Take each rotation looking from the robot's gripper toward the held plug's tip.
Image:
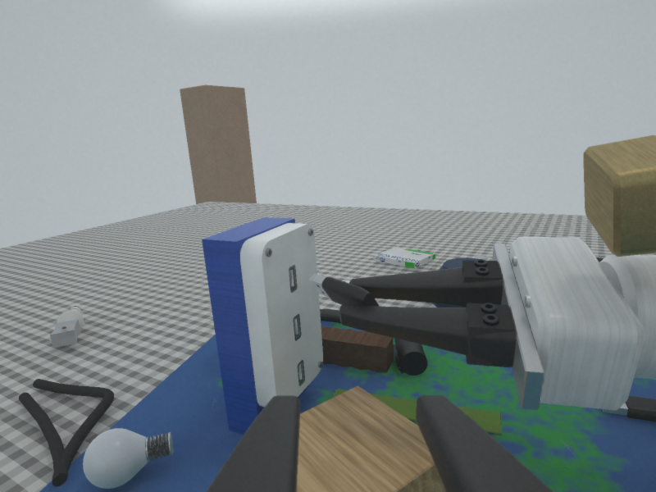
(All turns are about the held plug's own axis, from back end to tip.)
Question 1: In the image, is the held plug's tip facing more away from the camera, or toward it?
away
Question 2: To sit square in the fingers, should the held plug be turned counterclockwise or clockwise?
clockwise
